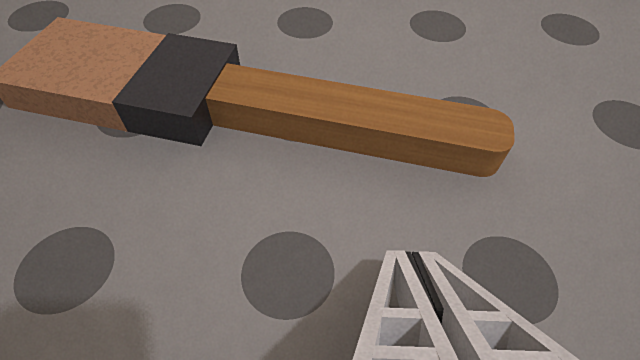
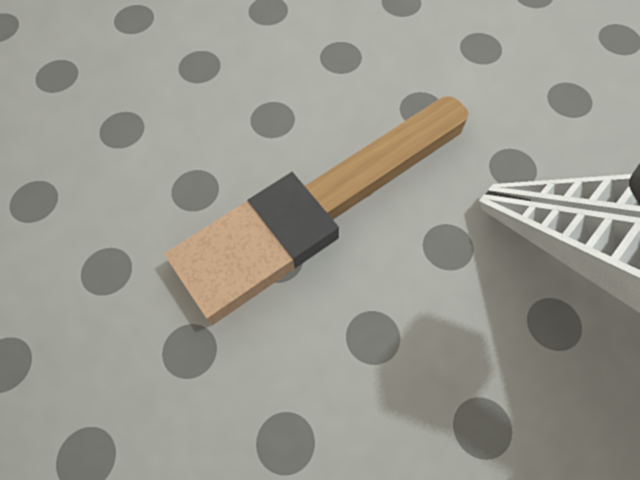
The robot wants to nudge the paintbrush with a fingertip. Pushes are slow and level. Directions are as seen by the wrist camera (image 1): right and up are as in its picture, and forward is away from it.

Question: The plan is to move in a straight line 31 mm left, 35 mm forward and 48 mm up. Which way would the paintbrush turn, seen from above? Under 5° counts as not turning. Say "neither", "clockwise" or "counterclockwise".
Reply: counterclockwise
